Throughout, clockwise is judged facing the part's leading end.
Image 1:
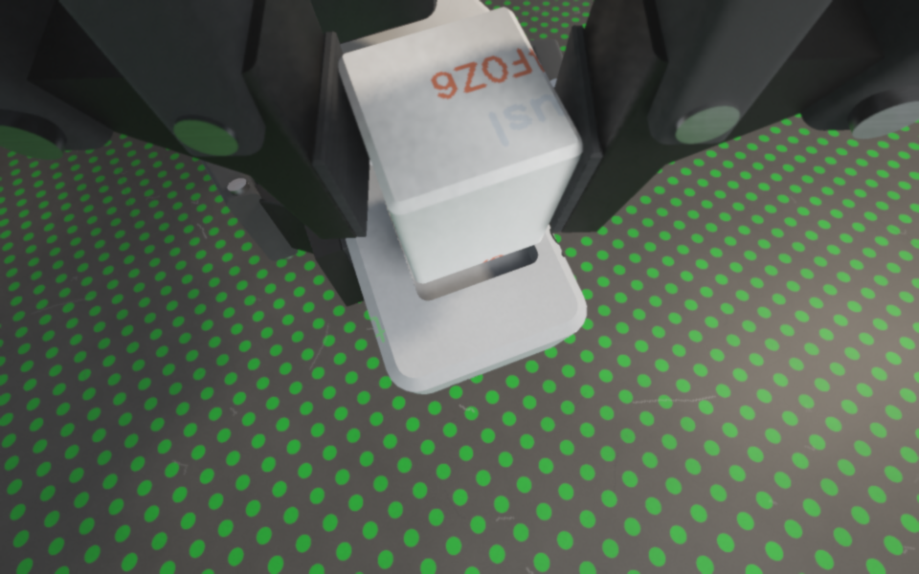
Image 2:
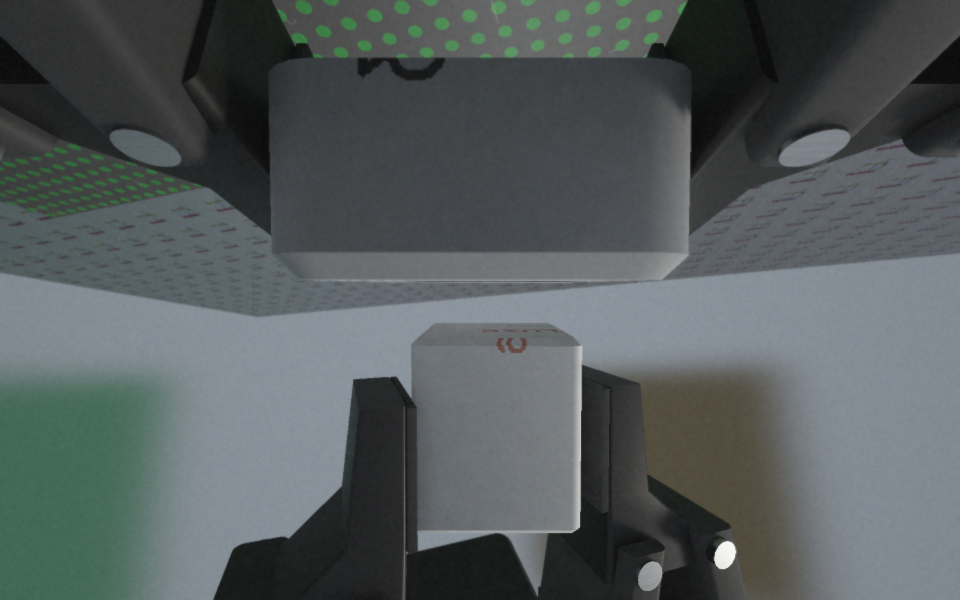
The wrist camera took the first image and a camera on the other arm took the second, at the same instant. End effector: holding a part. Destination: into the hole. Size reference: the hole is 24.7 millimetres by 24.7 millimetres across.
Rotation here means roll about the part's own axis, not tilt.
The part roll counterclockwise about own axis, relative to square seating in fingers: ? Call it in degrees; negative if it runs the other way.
-19
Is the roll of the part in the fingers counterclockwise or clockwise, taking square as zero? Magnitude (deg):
Clockwise, 19°
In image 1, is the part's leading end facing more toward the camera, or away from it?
Away
